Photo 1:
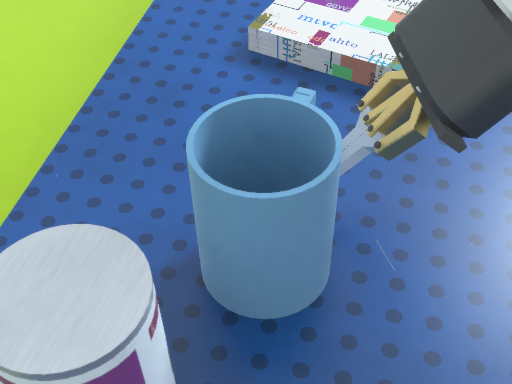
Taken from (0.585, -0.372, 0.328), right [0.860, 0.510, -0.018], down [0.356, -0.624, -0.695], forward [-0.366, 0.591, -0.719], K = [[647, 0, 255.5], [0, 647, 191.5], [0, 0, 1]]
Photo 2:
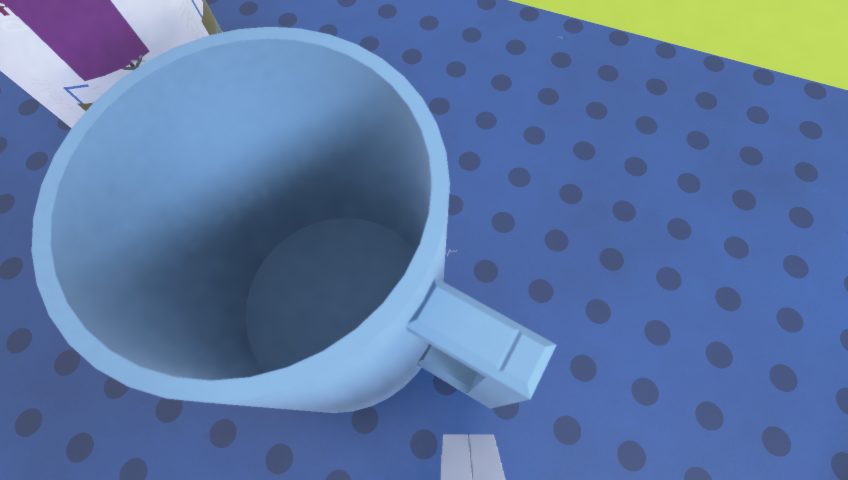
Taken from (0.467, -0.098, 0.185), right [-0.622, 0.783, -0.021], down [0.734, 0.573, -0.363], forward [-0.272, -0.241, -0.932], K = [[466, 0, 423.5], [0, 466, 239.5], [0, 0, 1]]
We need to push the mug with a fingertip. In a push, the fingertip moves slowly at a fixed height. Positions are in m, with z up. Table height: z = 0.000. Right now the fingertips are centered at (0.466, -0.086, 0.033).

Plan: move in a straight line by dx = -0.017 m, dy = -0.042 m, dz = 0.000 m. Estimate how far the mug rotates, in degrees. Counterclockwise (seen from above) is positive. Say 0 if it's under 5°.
9

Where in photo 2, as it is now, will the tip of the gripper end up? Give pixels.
(395, 316)
